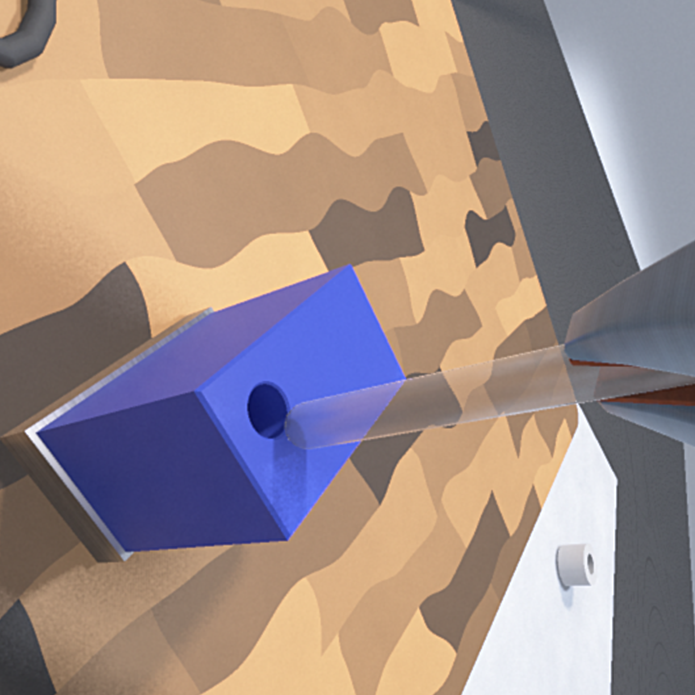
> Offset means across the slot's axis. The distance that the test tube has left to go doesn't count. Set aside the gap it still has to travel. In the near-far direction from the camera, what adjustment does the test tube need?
Move it nearer the camera.
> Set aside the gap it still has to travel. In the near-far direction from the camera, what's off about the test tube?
It's too far from the camera.
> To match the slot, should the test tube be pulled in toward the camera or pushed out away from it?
Pulled in
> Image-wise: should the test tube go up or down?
Up
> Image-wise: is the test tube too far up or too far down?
Too far down
